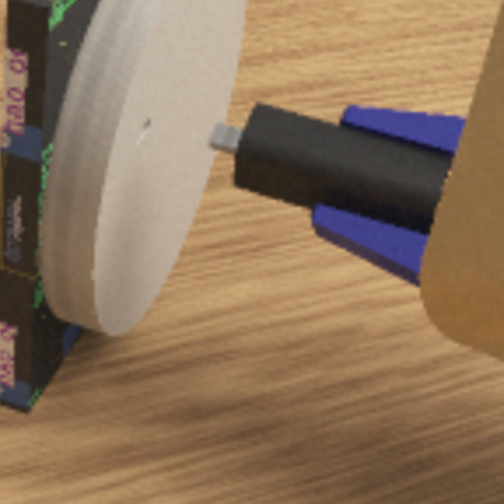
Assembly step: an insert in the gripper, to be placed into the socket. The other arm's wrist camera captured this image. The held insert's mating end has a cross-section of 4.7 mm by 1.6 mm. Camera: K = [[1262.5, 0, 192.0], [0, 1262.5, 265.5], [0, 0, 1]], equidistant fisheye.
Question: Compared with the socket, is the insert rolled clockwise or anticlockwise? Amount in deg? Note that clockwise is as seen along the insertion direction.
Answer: Unclear from this view: probably between 4° anticlockwise and 61° anticlockwise. I'd look again from closer, or from another side.
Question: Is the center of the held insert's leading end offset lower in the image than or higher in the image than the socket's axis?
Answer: Higher
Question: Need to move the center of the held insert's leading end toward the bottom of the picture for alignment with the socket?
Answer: Yes
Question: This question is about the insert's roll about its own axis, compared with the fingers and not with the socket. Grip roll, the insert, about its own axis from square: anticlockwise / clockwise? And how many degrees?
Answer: Unclear from this view: somewhere between 74° clockwise and 17° clockwise. A closer look or another angle would help.
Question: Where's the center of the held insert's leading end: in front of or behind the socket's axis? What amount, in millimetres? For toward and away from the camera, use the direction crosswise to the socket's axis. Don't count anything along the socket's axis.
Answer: Hard to tell from this view: somewhere between 9.0 mm in front and 2.0 mm behind. I'd look again from closer, or from another side.
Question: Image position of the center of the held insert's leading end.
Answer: [212, 134]
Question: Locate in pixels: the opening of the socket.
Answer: [144, 130]
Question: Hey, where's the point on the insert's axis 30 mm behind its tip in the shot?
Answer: [386, 185]
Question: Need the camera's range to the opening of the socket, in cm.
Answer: 21.4 cm
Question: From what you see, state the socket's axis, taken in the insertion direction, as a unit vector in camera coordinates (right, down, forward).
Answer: [-0.94, -0.29, 0.19]
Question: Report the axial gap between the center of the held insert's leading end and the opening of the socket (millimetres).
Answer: 11.9 mm
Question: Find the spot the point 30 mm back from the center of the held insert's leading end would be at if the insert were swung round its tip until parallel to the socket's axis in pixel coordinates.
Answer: [386, 185]
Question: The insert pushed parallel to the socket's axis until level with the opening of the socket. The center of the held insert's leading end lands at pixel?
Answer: [145, 115]
